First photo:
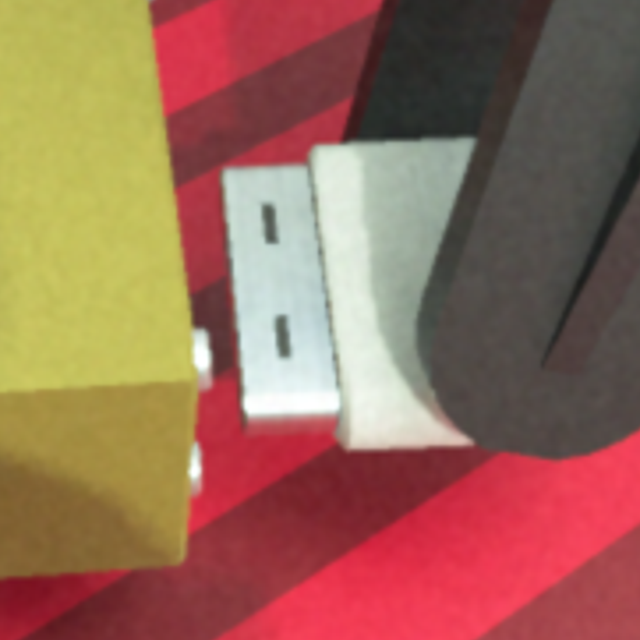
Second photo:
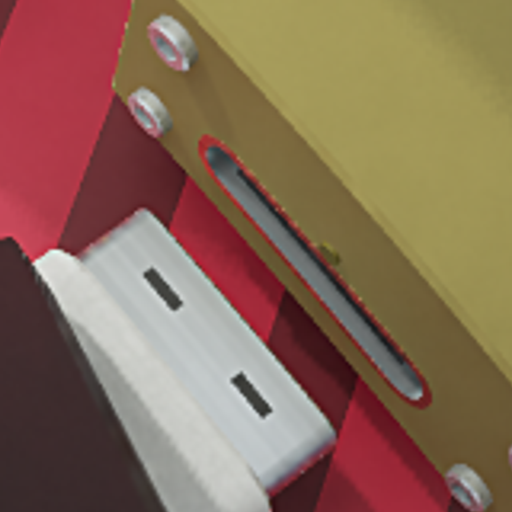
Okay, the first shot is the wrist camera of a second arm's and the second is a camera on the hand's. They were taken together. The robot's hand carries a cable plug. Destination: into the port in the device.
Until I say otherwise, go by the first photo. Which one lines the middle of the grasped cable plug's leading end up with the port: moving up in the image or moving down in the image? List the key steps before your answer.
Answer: Leading end at (230, 296), port at (158, 253)
Gap along the axis ≈ 6.3 mm
Pushed straight in, it lands at (158, 301)
Its miss has a component of 47.9 px down in the image
Scale that way ≈ 11.72 px/mm
Offset = 47.9 / 11.72 = 4.1 mm
Final answer: Up
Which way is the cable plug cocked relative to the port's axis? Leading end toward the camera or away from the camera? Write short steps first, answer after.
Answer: Leading end at (230, 296)
10 mm back along its center line: (345, 291)
If it were straight, that would be at (344, 289)
The difference has a component of 1.0 px toward the camera
At about 2.33 px/mm, that's 1.0 / 2.33 = 0.4 mm
Its back end leans asin(0.4 / 10) = 2° that way, so its leading end points away from the camera
Final answer: Away
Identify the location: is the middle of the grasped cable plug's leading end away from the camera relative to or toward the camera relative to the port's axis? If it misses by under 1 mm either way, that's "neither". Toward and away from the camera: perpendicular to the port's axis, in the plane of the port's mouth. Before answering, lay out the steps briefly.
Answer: The first photo: leading end at (230, 296), port at (158, 253)
The second photo: leading end at (238, 325), port at (314, 271)
Let g be the gap along the axis, d the offset away from the first photo's camera, and s the offset downward in the first photo
s ≈ 4.1 mm
In the first photo it looks 6.0 mm out along the axis: 1.0 g - 0.08 d = 6.0
In the second photo it looks -0.6 mm across the axis (down is positive): 0.66 d - 0.75 s = -0.6
Solving: g = 6.3 mm, d = 3.7 mm
Final answer: Away
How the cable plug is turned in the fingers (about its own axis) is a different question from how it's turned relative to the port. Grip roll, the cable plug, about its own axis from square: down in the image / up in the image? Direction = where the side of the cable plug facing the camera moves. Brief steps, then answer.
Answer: Across its leading end, its midline runs from (218, 175) to (243, 431)
Square in the fingers, that would run from (217, 231) to (245, 374)
So it's rolled about 30° down in the image
Final answer: Down
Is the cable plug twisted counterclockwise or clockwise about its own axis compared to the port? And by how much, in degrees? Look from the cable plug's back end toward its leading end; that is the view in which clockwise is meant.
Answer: Counterclockwise, 7°
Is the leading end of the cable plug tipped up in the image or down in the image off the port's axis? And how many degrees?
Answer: Up, 1°
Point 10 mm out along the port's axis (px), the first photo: (276, 246)
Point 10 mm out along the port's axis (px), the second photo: (223, 347)
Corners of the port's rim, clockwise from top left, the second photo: (213, 136), (430, 390), (408, 403), (202, 160)
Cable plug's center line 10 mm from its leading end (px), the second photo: (145, 395)
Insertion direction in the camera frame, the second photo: [0.78, -0.61, 0.11]
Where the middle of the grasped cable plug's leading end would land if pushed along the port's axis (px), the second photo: (292, 280)
